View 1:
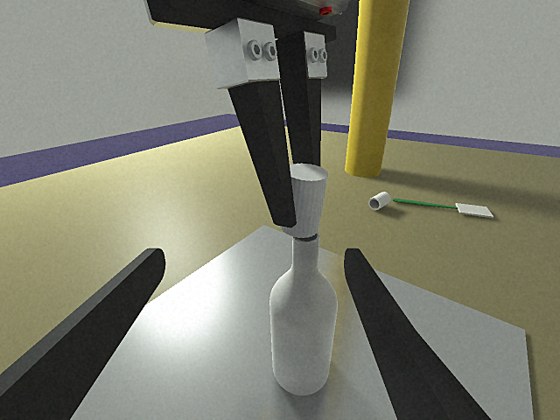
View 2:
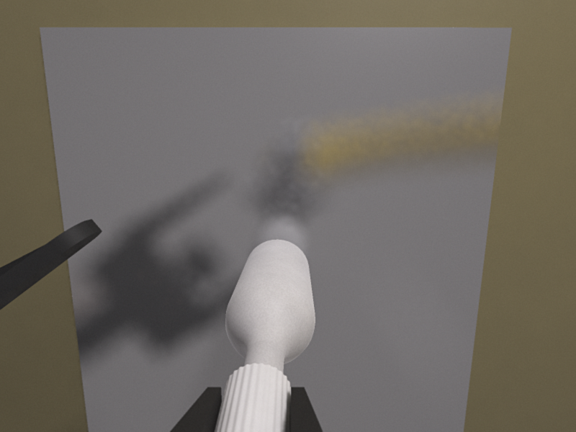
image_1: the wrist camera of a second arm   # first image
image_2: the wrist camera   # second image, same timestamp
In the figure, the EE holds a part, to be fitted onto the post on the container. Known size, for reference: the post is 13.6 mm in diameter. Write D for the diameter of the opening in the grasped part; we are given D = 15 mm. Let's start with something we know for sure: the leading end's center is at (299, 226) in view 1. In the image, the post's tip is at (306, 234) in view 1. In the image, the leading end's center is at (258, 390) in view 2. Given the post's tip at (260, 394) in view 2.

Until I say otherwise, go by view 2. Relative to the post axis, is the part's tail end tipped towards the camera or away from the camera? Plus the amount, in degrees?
away, 5 degrees

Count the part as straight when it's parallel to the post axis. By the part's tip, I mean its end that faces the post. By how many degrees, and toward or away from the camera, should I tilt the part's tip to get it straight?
5 degrees, away from the camera.

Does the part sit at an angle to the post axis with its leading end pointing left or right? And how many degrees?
left, 1 degree

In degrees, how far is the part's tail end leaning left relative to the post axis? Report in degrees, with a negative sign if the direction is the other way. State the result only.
-1

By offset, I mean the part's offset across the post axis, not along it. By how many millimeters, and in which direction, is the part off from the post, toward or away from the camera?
4 mm toward the camera

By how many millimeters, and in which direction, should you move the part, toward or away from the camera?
4 mm away from the camera

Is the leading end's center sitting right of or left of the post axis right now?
left

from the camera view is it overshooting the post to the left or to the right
to the left
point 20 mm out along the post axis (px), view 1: (307, 199)
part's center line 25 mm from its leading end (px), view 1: (305, 180)
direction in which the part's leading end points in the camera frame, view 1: [-0.07, 0.85, 0.52]
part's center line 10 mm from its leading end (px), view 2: (254, 420)
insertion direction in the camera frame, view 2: [0.02, -0.19, 0.98]
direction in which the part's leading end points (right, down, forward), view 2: [0.01, -0.28, 0.96]
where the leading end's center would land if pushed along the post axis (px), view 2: (259, 382)
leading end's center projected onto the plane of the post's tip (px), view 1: (299, 232)
